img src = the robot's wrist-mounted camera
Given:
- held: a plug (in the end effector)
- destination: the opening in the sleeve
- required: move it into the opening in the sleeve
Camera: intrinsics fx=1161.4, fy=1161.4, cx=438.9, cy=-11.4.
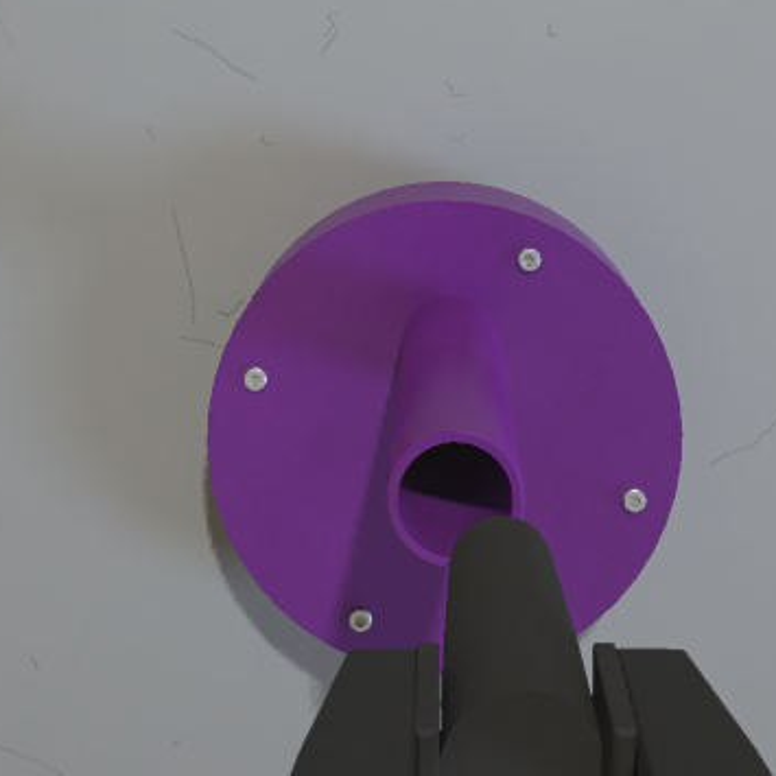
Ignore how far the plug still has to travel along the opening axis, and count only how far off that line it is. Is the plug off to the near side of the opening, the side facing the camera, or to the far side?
far
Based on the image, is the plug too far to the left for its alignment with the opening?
No
